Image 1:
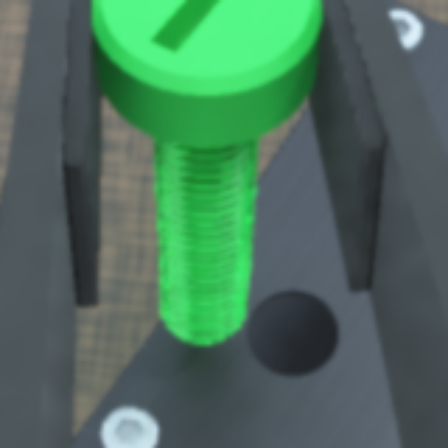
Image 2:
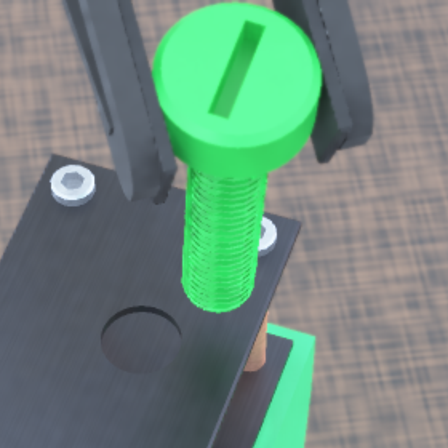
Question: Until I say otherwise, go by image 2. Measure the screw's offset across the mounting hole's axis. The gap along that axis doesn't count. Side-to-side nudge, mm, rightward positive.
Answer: -10.7 mm
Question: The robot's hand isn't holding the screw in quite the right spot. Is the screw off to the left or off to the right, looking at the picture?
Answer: It's off to the right.
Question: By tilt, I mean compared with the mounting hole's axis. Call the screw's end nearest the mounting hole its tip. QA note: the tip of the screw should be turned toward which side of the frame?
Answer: Right
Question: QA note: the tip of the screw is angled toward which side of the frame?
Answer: Left
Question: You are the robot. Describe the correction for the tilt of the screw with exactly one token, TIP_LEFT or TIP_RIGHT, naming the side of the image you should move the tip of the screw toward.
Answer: TIP_RIGHT
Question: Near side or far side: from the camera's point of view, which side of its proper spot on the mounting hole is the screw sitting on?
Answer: Far side
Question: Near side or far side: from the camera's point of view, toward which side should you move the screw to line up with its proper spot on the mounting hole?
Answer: Near side
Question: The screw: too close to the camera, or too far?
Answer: Too far
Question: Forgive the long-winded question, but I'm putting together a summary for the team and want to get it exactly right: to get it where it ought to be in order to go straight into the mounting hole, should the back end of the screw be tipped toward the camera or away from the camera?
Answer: Away
